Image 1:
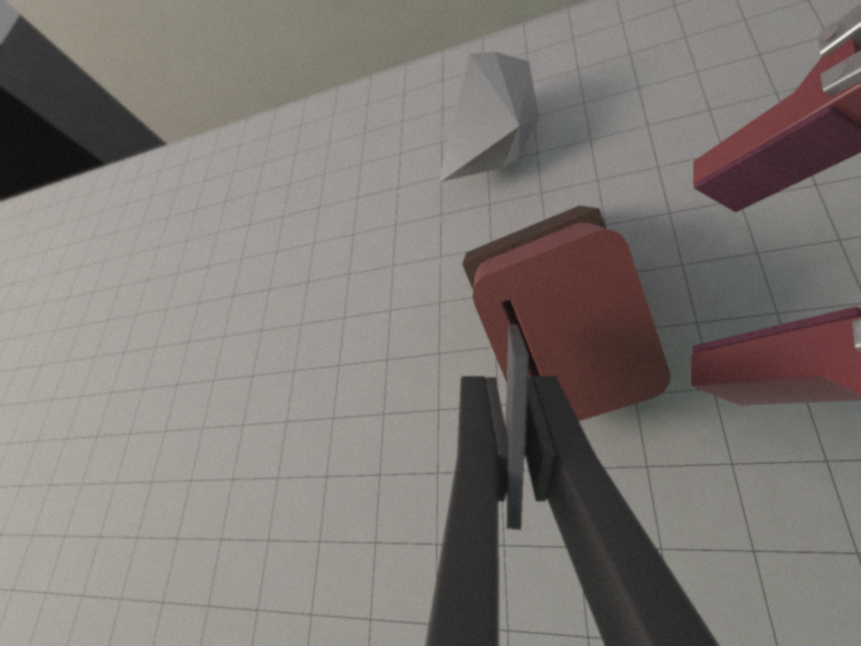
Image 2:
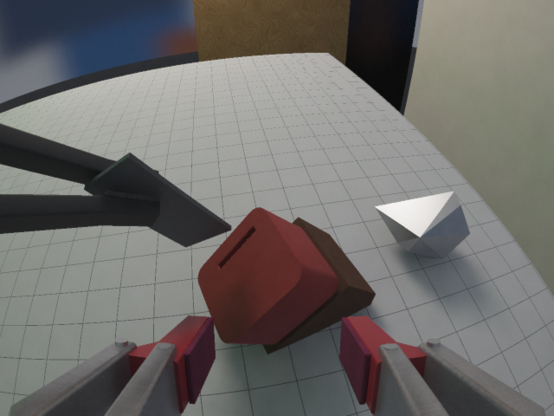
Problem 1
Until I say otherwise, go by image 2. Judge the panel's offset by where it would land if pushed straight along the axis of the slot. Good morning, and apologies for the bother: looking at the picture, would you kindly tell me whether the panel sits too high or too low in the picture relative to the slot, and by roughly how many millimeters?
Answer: Too high, by 0.7 mm
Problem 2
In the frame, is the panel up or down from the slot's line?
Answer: It's up from the line in the frame.
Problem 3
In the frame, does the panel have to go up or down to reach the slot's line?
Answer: It has to go down in the frame.
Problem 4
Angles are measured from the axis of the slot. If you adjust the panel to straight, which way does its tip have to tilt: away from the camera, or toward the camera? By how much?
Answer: Toward the camera, 8 degrees
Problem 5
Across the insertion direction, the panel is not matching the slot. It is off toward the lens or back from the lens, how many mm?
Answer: Back from the lens, 7.2 mm.
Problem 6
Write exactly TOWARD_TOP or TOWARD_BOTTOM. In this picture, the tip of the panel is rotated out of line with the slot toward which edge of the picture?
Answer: TOWARD_BOTTOM
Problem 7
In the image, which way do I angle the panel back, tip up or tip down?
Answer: Tip up
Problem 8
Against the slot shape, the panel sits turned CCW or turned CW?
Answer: CW
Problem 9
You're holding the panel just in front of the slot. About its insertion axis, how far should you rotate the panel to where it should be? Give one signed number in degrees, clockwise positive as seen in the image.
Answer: -23°
